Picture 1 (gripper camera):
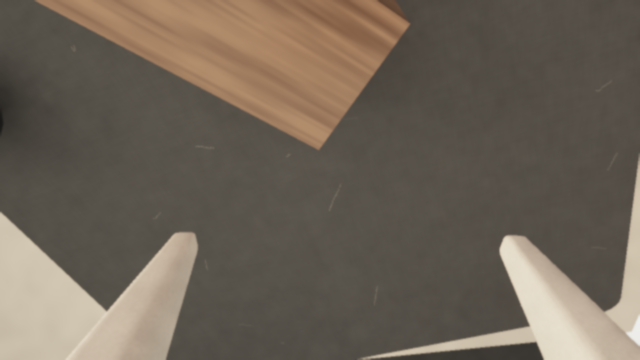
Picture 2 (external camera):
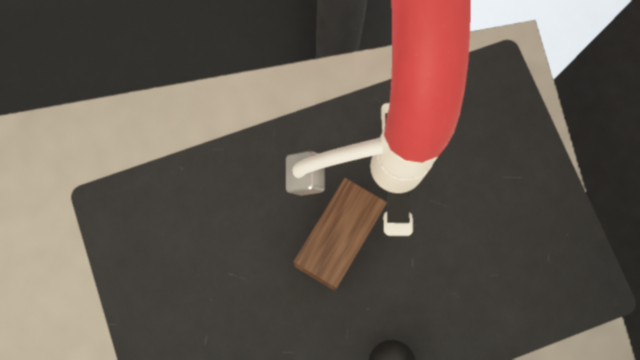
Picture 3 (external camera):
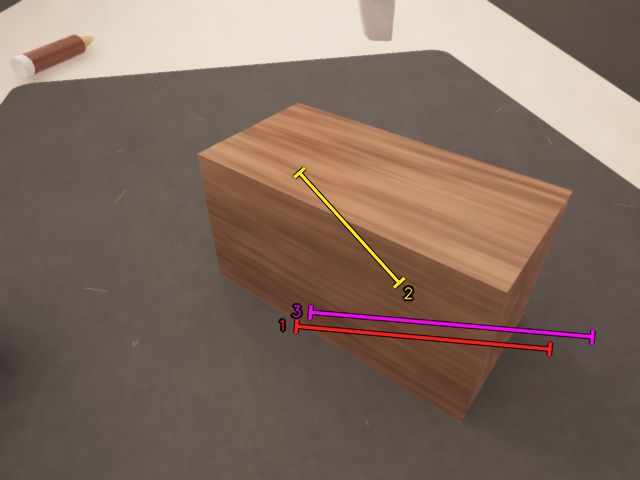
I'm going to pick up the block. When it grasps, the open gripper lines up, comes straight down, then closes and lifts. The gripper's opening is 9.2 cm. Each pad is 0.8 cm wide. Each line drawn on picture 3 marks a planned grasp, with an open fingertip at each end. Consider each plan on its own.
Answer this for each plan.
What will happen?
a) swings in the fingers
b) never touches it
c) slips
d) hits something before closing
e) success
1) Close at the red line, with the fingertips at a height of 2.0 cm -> c
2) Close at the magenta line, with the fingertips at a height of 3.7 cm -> c
